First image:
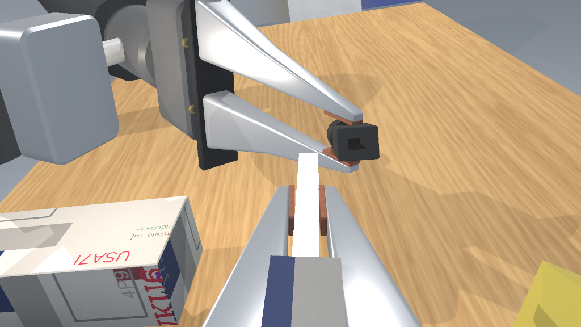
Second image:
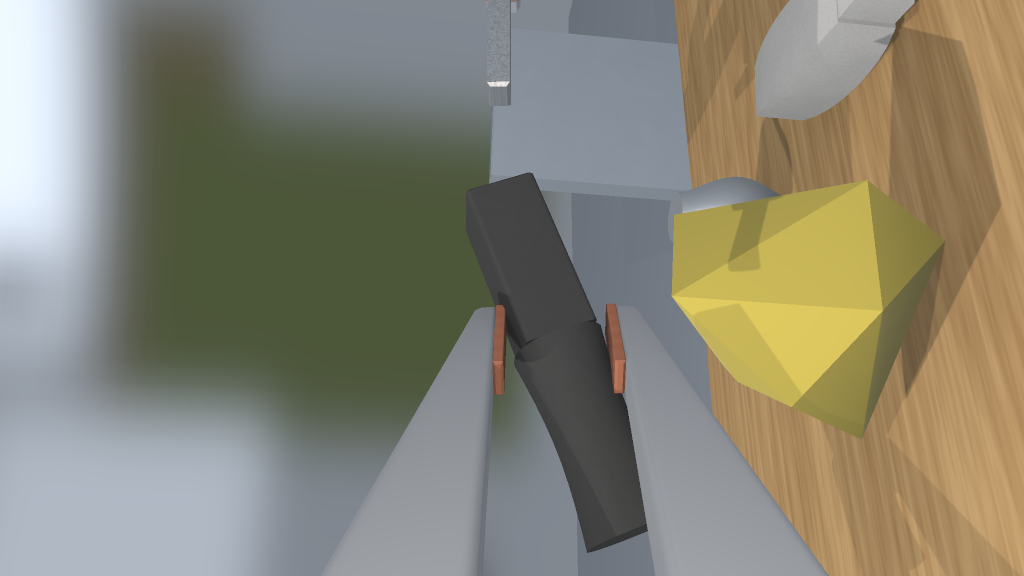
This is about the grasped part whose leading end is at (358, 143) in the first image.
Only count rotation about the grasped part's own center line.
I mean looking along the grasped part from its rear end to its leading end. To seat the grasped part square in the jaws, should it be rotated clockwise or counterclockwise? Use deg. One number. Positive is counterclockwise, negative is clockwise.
5
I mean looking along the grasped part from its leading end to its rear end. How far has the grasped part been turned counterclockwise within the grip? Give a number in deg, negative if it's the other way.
5
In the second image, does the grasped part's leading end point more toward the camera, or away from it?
Away
